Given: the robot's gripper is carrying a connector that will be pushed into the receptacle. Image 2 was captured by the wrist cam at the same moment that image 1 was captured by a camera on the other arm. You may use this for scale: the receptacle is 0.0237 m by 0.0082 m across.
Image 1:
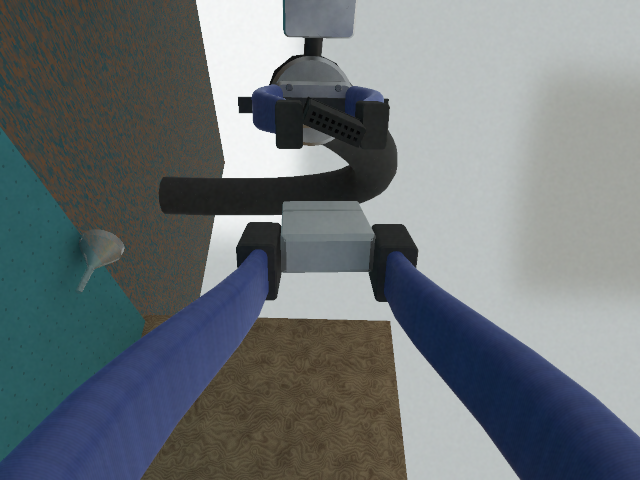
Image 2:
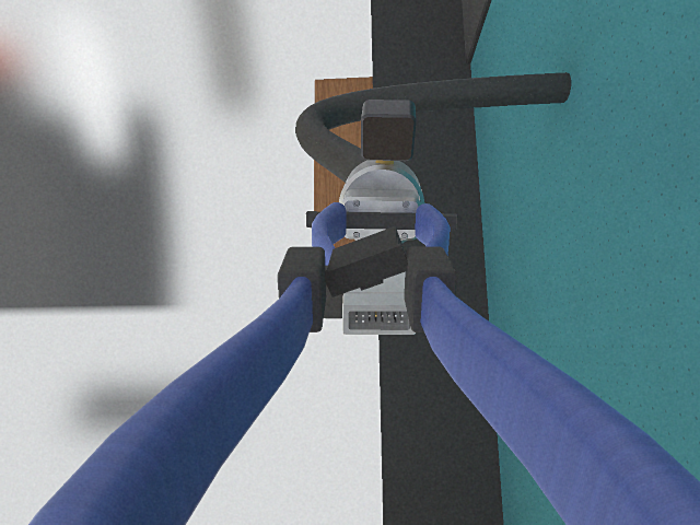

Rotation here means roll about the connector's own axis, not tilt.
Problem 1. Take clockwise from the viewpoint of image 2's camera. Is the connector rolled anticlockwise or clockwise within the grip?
anticlockwise
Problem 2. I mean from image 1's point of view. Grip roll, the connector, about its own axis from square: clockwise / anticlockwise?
clockwise
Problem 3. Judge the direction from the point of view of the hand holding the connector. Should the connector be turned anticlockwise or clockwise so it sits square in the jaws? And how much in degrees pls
clockwise, 22 degrees
